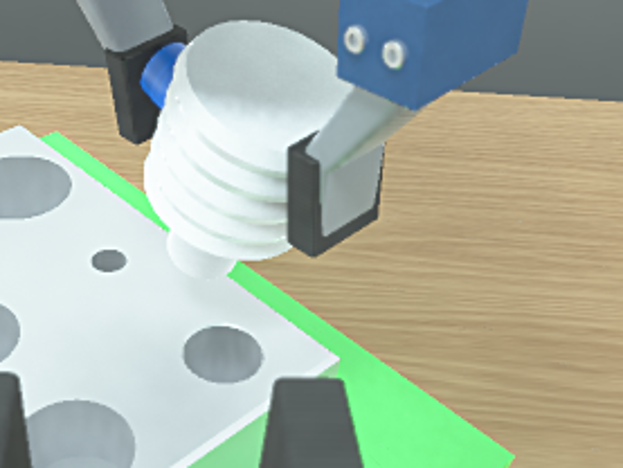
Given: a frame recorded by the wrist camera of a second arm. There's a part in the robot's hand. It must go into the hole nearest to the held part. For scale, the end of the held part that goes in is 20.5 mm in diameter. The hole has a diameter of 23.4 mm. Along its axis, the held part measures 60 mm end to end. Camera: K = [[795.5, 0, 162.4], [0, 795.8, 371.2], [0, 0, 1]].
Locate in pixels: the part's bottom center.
(201, 251)
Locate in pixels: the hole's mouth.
(223, 352)
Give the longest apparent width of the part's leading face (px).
68 px
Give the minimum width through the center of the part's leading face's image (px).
51 px
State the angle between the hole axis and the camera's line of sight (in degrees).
44°
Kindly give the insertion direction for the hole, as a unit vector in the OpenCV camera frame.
[-0.02, 0.68, 0.74]
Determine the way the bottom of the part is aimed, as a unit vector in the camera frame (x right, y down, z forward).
[-0.24, 0.49, 0.84]
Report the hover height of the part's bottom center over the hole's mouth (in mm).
23.8 mm
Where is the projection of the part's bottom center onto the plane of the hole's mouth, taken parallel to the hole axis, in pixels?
(197, 313)
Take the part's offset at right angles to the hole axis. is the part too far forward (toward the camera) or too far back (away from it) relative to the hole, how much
too far back, 15.8 mm
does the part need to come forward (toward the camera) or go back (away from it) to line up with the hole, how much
forward, 15.8 mm
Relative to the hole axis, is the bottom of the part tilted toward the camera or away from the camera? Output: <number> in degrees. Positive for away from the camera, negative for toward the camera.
11
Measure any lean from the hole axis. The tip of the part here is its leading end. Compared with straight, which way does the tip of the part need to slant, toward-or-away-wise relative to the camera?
Toward the camera
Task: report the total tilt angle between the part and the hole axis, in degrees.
18°
